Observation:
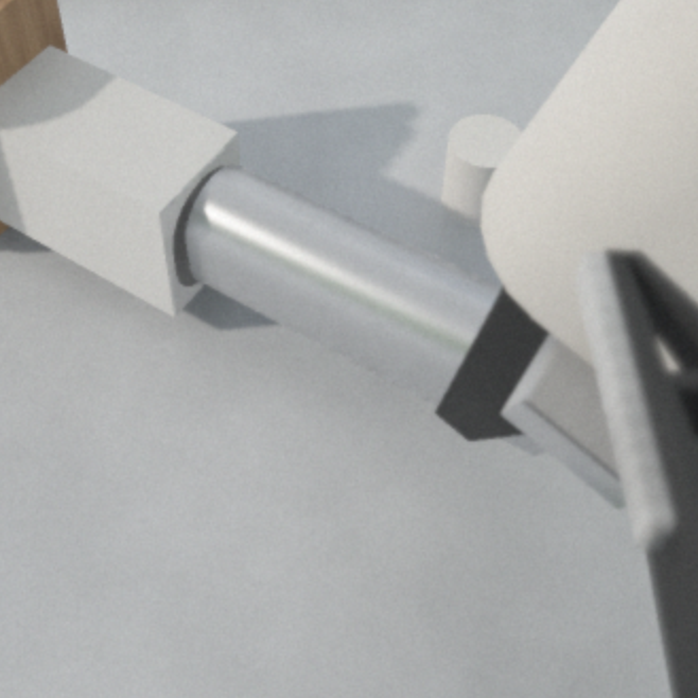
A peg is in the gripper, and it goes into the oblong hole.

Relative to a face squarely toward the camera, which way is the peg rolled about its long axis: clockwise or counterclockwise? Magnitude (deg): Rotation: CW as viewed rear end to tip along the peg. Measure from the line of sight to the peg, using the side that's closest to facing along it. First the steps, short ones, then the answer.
Across its tip, its midline runs from [187, 250] to [240, 194]
Square to the camera, that would run from [194, 262] to [234, 181]
So it's rolled about 34° clockwise
So: 34° clockwise
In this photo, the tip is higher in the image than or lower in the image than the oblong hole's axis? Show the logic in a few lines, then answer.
Tip at [214, 221], oblong hole at [206, 227]
Gap along the axis ≈ 0.7 mm
Pushed straight in, it lands at [212, 220]
Its miss has a component of 8.7 px toward the top of the picture
Scale that way ≈ 4.66 px/mm
Offset = 8.7 / 4.66 = 1.9 mm
So: Higher
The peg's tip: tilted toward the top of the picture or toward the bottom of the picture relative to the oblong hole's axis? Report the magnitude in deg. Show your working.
Tip at [214, 221]
50 mm back along its center line: [417, 321]
If it were straight, that would be at [418, 324]
The difference has a component of 2.4 px toward the top of the picture
At about 5.07 px/mm, that's 2.4 / 5.07 = 0.5 mm
Its rear end leans asin(0.5 / 50) = 1° that way, so its tip points toward the bottom of the picture
So: 1° down
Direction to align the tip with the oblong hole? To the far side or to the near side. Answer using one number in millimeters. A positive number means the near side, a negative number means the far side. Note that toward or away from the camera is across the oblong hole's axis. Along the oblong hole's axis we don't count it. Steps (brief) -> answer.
Tip at [214, 221], oblong hole at [206, 227]
Gap along the axis ≈ 0.7 mm
Pushed straight in, it lands at [212, 220]
Its miss has a component of 1.6 px to the far side
Scale that way ≈ 1.99 px/mm
Offset = 1.6 / 1.99 = 0.8 mm
So: +0.8
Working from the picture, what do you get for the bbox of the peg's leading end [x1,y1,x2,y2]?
[185, 168, 242, 273]
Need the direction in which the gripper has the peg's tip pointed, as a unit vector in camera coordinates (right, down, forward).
[-0.82, -0.38, 0.43]
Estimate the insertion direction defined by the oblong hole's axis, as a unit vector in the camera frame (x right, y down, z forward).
[-0.83, -0.40, 0.39]
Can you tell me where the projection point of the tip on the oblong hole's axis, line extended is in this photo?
[209, 228]
